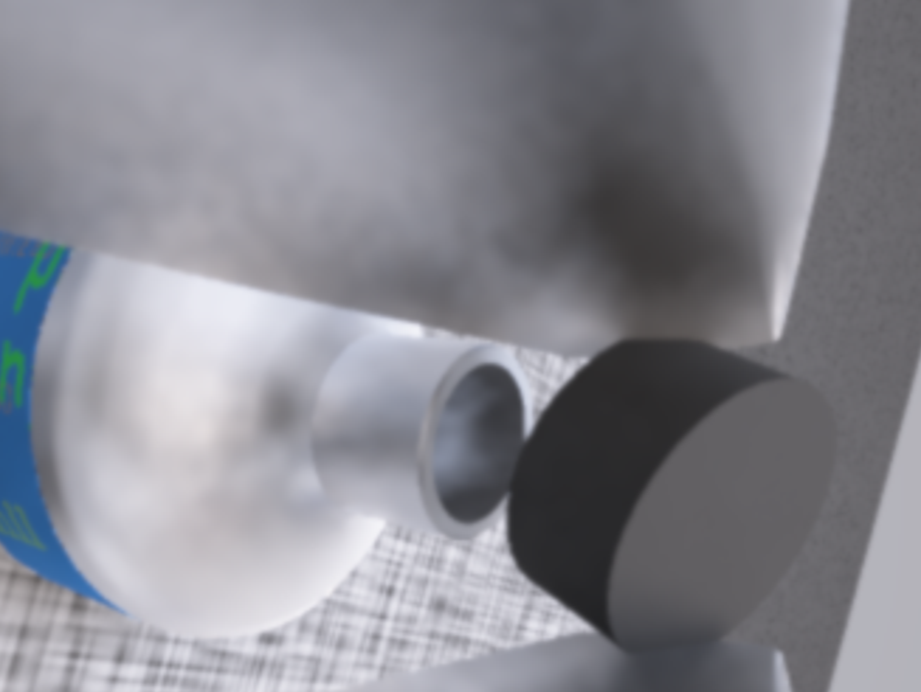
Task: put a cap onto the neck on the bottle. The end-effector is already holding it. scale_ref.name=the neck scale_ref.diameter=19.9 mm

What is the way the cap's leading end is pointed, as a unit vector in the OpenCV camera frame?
[-0.51, -0.44, 0.74]

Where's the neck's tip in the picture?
[481, 444]

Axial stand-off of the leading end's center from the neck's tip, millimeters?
14 mm

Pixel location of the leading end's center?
[615, 466]

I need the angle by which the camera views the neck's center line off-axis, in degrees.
57°

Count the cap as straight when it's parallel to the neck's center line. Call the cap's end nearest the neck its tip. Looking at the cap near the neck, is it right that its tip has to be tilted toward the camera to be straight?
Yes

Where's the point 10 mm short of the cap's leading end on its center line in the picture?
[704, 516]

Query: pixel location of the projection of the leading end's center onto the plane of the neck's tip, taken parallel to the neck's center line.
[482, 442]

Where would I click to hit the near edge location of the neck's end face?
[424, 434]
